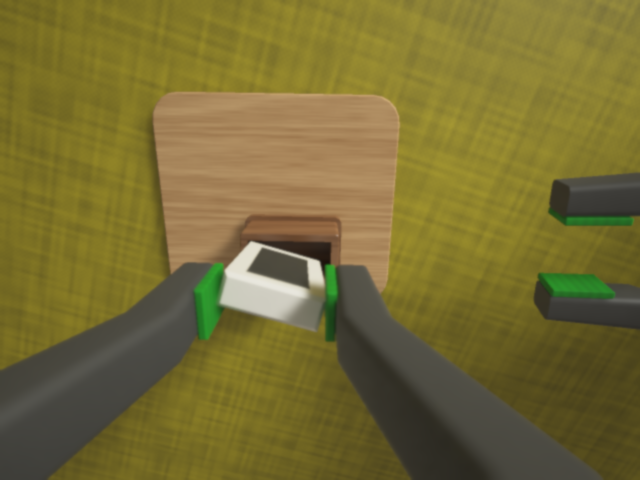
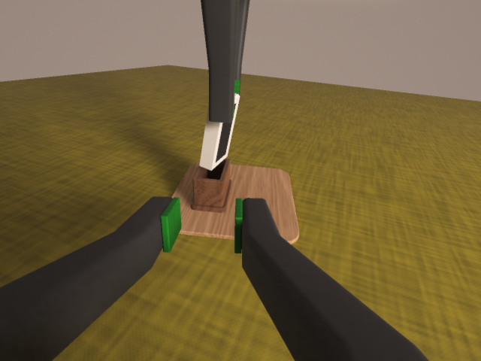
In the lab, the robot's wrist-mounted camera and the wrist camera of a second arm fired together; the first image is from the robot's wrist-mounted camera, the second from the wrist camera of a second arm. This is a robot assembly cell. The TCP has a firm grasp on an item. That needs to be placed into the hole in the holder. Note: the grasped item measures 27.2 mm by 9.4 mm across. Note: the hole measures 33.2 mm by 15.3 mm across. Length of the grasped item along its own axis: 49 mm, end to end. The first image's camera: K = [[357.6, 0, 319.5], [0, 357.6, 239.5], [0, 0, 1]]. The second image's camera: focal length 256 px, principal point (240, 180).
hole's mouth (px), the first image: (289, 259)
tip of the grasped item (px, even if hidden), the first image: (282, 262)
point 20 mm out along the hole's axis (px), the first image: (284, 279)
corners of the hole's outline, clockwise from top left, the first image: (247, 240), (331, 241), (330, 277), (249, 276)
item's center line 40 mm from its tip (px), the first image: (274, 292)
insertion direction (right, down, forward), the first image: [0.00, -0.30, 0.95]
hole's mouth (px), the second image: (213, 168)
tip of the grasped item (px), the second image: (213, 162)
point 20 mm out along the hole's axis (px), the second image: (213, 142)
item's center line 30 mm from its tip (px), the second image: (220, 124)
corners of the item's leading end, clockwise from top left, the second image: (201, 167), (216, 154), (225, 157), (210, 170)
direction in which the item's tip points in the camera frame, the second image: [-0.21, 0.82, 0.53]
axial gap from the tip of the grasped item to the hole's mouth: 3.6 mm
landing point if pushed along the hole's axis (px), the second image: (213, 166)
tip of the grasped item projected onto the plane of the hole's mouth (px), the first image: (283, 259)
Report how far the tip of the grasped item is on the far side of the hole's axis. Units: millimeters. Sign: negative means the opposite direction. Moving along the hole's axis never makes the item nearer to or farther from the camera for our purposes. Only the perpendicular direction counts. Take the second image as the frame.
+2.6
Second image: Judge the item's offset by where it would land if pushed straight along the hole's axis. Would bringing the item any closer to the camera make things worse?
No
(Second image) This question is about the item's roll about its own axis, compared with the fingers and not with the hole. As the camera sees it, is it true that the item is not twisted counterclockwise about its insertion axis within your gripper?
Yes
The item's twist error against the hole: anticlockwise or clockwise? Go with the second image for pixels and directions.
The twist error is clockwise.
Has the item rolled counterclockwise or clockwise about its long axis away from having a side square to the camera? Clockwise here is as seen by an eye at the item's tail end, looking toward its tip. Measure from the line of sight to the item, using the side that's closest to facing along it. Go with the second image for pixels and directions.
clockwise
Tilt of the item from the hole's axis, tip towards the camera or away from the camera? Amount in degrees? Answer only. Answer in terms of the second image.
away, 4°
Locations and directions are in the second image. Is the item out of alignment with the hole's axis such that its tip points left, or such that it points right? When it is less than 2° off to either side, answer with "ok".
left
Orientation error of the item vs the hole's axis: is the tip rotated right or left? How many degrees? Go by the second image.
left, 8°
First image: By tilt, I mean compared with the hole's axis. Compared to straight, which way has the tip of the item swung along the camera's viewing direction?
Away from the camera
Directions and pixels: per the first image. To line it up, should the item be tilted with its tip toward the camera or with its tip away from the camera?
Tilt it 9° with its tip toward the camera.
